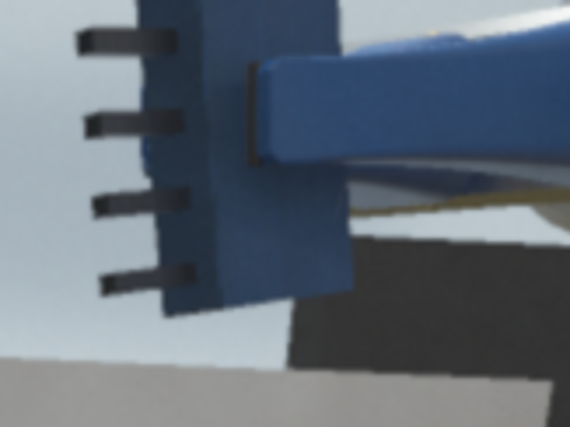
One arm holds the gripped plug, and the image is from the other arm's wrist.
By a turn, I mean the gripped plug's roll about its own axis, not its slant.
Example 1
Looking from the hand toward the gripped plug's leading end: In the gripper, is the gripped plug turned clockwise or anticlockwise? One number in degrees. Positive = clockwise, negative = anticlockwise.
+5
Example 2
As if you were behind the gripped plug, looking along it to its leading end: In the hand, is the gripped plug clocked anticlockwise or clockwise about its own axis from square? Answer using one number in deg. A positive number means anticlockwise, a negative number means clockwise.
-5
